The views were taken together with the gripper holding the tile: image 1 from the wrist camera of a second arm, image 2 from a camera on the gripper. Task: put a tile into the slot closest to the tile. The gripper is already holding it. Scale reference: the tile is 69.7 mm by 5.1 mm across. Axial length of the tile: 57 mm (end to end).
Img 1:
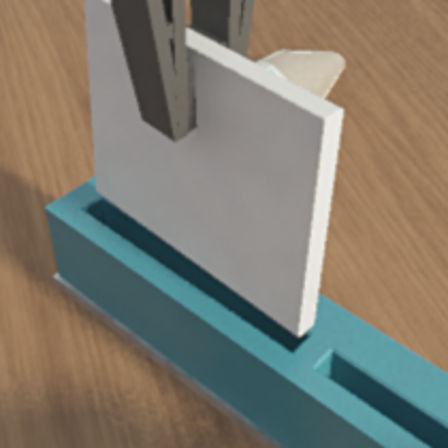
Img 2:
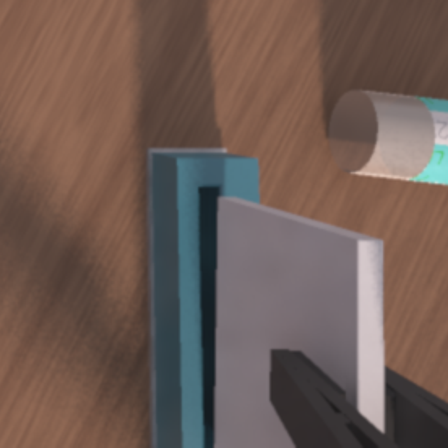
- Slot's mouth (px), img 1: (188, 267)
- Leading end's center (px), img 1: (196, 253)
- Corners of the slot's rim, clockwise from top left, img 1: (82, 208), (101, 196), (309, 334), (292, 351)
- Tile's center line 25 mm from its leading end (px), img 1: (198, 170)
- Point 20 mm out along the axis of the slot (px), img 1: (184, 207)
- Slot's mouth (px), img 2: (212, 315)
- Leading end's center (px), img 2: (224, 327)
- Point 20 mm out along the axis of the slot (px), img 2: (242, 342)
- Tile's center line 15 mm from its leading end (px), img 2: (253, 348)
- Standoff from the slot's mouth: 4.8 mm
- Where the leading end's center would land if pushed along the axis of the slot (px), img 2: (218, 321)
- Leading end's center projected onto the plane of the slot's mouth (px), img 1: (197, 266)

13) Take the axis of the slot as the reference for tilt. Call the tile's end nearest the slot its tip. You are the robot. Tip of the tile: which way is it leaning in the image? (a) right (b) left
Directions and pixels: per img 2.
b

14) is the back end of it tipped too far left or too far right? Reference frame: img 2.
right

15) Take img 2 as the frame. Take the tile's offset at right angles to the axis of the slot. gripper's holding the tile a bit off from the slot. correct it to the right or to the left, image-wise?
to the left

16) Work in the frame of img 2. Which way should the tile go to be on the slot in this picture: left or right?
left

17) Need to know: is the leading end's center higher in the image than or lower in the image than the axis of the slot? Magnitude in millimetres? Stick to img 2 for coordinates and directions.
1.6 mm lower

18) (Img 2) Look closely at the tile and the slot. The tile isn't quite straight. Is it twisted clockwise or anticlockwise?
clockwise

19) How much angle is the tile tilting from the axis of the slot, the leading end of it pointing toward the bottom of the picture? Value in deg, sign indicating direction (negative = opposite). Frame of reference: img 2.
0
